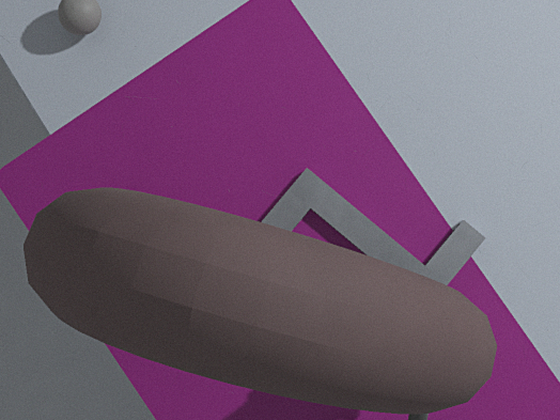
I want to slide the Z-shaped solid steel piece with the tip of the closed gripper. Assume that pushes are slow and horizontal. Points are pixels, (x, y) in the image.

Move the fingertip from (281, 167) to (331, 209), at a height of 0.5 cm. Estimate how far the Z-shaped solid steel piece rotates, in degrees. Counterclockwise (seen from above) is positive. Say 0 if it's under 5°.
0
